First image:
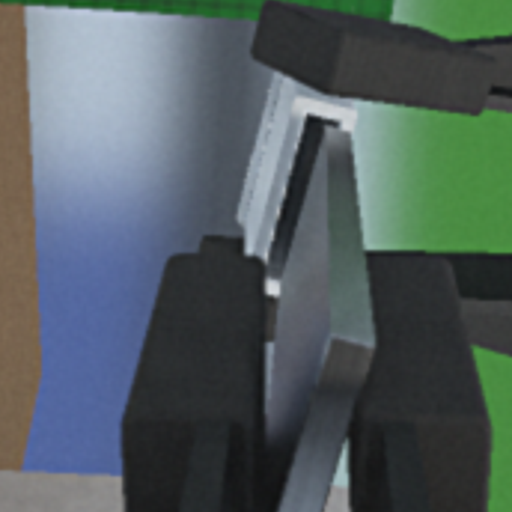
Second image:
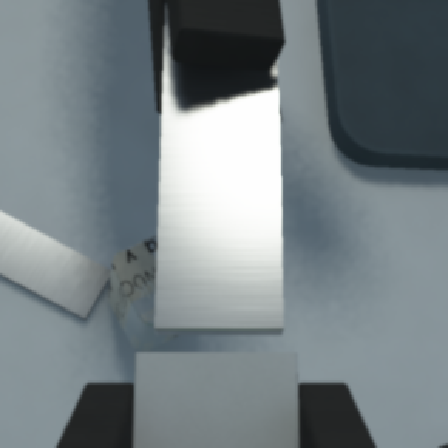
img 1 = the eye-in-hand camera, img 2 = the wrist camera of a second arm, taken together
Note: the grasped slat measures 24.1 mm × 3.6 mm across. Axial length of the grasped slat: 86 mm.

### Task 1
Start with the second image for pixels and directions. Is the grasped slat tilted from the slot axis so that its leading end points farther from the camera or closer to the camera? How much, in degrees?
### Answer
Closer, 3 degrees
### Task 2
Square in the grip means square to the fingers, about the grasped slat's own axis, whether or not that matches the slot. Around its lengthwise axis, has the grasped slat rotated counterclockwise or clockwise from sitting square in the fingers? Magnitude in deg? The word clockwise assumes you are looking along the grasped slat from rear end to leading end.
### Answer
Clockwise, 15 degrees
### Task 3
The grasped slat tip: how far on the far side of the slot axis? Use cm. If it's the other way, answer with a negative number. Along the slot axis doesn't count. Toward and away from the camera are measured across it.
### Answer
-0.19
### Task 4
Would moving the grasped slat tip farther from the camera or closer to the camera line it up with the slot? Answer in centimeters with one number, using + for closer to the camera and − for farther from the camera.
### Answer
-0.19
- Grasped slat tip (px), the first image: [315, 208]
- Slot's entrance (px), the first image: [300, 201]
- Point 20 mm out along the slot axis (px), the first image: [305, 241]
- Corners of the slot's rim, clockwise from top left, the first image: [306, 113], [339, 122], [293, 285], [261, 277]
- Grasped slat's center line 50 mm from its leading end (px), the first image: [313, 327]
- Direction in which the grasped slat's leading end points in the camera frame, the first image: [0.01, -0.22, 0.97]
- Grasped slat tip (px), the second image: [219, 332]
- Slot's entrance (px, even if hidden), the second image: [216, 358]
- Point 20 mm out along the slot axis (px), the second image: [216, 259]
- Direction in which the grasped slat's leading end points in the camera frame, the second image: [-0.01, 0.95, -0.30]
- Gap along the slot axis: 0.45 cm
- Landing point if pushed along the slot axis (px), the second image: [219, 355]
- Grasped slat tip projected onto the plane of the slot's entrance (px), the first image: [313, 200]
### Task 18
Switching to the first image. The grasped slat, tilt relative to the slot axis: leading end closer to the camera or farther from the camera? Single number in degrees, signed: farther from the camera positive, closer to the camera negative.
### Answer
1
